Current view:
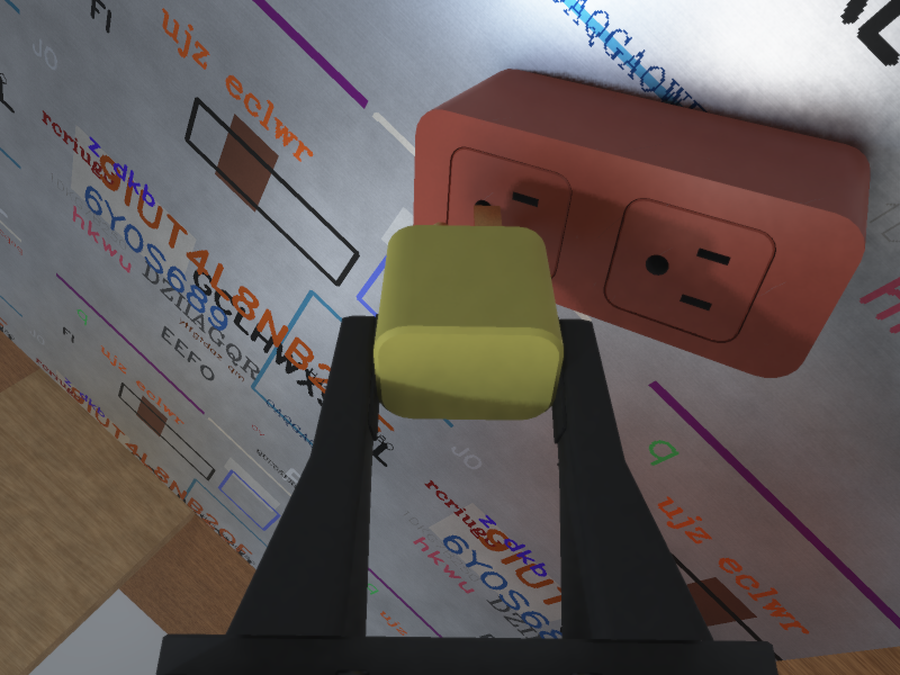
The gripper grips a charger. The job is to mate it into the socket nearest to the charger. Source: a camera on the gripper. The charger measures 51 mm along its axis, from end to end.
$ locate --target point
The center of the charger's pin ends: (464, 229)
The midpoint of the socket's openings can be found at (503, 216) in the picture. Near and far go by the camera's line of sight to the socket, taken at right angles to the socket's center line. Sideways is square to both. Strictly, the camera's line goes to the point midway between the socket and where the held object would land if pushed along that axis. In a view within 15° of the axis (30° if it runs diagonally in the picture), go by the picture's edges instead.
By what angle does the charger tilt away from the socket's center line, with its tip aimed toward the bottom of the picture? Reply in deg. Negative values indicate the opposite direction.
-25

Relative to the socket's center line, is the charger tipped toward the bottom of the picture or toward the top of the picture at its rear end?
down

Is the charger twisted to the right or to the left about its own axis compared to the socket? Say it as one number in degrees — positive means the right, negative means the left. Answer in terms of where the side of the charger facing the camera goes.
-2

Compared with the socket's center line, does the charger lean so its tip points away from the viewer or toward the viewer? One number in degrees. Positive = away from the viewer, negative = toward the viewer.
+15

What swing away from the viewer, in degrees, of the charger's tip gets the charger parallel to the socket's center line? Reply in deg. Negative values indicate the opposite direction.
-15

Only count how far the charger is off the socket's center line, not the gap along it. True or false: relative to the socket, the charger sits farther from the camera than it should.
True

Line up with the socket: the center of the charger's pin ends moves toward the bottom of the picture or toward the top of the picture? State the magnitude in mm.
down, 4 mm

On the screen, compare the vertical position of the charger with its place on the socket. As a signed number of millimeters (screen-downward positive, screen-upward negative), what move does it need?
+4 mm

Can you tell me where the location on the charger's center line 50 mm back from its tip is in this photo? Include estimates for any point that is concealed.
(467, 377)

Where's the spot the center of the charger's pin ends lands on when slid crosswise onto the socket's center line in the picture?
(483, 235)

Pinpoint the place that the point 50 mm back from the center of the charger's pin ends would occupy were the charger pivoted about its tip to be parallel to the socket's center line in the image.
(341, 337)

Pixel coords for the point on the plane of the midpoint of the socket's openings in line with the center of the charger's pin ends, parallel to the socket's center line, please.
(485, 210)
